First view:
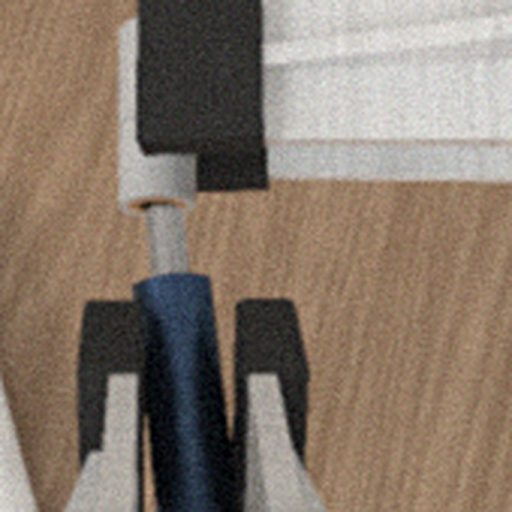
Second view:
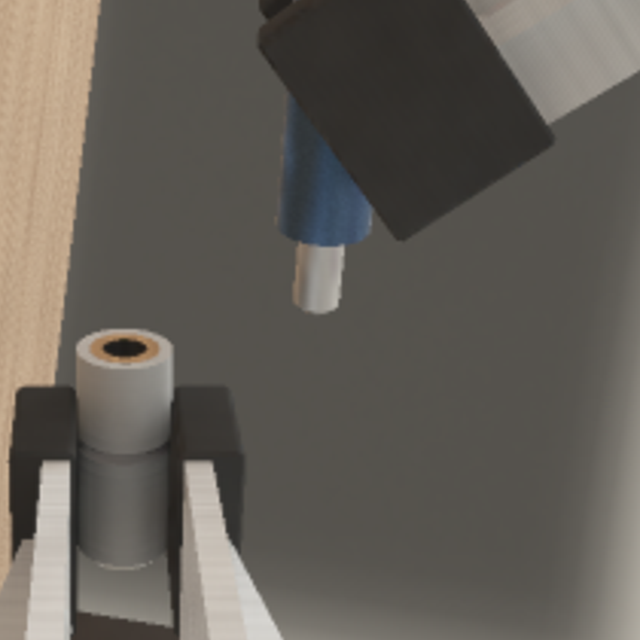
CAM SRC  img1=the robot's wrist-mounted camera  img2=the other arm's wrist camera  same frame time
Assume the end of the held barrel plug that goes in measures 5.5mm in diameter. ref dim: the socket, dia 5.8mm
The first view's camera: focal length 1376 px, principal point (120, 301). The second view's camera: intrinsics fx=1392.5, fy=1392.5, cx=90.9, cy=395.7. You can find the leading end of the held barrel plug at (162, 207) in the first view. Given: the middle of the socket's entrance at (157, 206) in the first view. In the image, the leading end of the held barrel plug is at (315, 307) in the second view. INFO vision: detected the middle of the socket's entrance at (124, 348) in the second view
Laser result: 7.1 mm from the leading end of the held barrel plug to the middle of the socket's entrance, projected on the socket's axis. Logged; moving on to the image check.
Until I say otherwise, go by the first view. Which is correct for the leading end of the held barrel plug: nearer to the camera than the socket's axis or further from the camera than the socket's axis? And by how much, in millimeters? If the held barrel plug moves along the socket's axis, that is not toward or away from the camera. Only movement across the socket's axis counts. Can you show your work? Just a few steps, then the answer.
The first view: tip at (162, 207), socket at (157, 206)
The second view: tip at (315, 307), socket at (124, 348)
Let g be the gap along the axis, d the offset away from the first view's camera, and s the offset to the right in the first view
s ≈ 0.8 mm
In the first view it looks 0.2 mm out along the axis: 0.96 g + 0.28 d = 0.2
In the second view it looks 23.4 mm across the axis (right is positive): -1.0 d - 0.08 s = 23.4
Solving: g = 7.1 mm, d = -23.5 mm
Final answer: nearer, 23.5 mm

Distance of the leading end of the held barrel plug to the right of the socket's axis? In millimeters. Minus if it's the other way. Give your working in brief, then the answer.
Tip at (162, 207), socket at (157, 206)
Gap along the axis ≈ 7.1 mm
Pushed straight in, it lands at (162, 158)
Its miss has a component of 5.5 px to the right
Scale that way ≈ 6.73 px/mm
Offset = 5.5 / 6.73 = 0.8 mm
Final answer: 0.8

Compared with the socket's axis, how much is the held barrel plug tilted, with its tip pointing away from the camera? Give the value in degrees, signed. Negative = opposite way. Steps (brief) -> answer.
If it were straight, the held barrel plug would be seen about 74° from end-on
It's seen about 73° from end-on
Its back end leans 74 - 73 = 1° nearer to the camera, so its tip points further from the camera
Final answer: 1
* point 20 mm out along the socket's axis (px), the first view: (158, 331)
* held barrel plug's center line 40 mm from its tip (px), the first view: (195, 494)
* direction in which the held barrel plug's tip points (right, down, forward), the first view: [-0.10, -0.97, 0.23]
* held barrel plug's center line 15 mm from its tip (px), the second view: (326, 194)
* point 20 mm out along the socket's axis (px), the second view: (126, 197)
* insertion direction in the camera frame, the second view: [0.00, 0.89, 0.45]
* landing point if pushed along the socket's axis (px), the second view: (311, 359)
